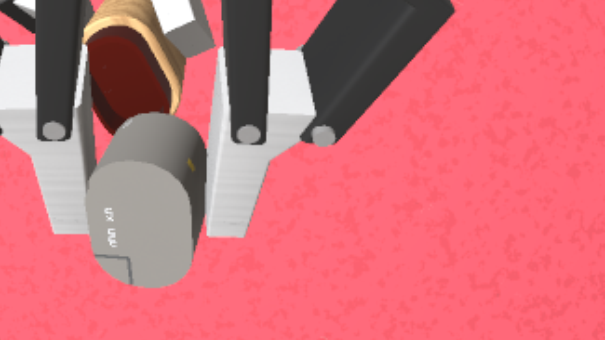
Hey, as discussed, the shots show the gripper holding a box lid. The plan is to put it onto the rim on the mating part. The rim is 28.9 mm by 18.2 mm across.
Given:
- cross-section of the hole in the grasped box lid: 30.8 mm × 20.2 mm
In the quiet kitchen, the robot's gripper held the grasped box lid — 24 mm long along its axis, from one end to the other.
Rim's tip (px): (122, 90)
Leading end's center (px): (161, 173)
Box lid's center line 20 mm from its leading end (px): (143, 217)
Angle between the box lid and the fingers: 73°
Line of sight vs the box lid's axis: 33°
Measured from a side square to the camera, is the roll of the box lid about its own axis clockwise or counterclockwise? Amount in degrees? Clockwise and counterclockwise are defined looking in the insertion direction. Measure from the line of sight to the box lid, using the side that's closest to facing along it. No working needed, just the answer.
Counterclockwise, 22°
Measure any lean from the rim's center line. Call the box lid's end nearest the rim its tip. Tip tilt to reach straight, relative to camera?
5° away from the camera.
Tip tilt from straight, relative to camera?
5° toward the camera.
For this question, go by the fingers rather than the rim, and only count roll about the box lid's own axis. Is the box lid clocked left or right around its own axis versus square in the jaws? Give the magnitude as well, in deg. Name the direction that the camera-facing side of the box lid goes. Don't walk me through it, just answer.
Left, 5°
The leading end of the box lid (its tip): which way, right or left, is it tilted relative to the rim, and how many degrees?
Right, 7°
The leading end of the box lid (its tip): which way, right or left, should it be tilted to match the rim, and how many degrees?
Left, 7°
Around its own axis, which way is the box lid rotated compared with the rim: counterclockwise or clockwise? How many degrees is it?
Clockwise, 24°
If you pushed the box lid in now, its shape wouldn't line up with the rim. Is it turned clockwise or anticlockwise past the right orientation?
It's turned clockwise past it.
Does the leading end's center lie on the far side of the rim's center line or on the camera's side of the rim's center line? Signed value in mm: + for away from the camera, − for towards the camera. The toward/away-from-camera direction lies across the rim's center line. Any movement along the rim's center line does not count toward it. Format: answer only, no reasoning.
18.0
